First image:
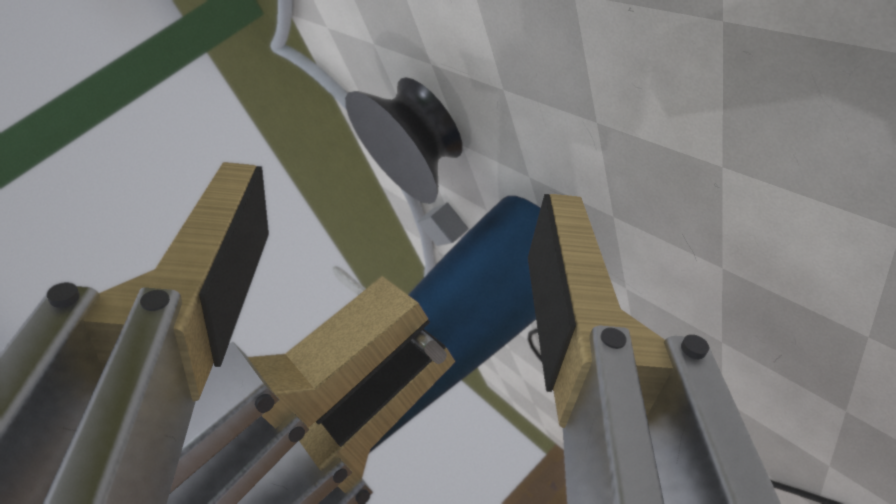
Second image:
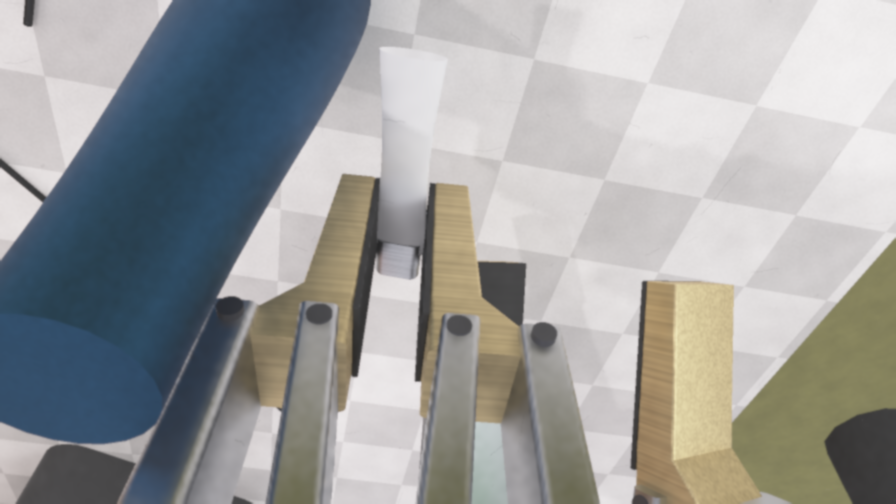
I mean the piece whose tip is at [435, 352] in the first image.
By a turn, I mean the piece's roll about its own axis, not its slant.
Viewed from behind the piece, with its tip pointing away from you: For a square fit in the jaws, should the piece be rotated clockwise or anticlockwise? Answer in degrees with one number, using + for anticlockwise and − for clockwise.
8
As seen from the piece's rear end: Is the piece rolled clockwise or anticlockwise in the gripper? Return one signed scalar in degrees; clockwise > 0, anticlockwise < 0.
8
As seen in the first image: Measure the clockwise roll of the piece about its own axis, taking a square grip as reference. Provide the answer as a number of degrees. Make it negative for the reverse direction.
-8
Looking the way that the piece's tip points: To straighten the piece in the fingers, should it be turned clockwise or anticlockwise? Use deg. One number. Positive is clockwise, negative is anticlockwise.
-8
